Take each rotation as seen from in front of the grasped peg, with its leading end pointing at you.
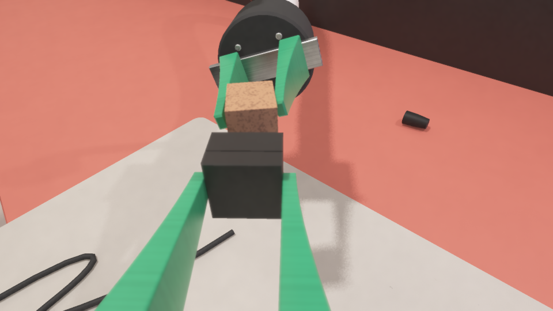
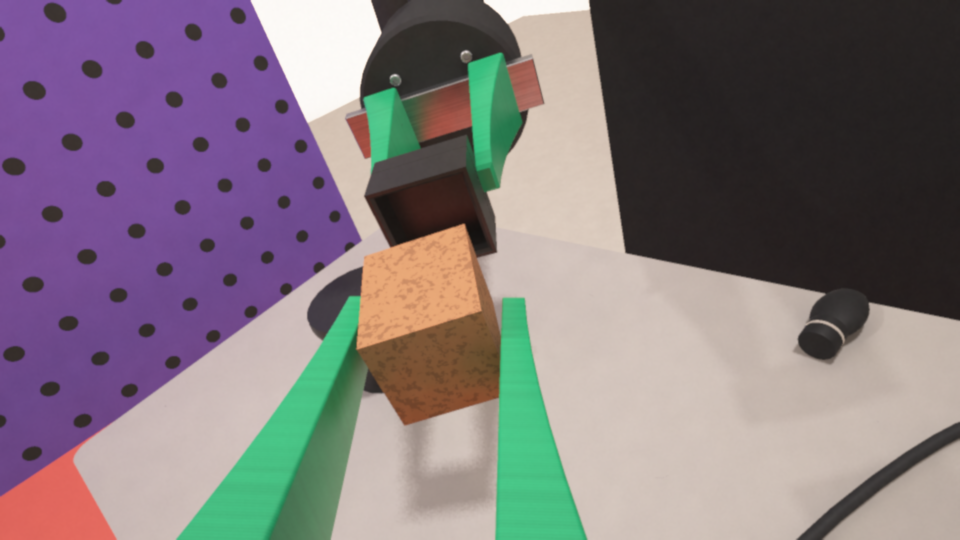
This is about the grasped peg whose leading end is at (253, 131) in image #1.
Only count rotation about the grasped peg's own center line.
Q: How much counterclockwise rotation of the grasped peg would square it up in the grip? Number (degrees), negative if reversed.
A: 15

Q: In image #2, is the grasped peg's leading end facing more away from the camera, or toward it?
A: Away
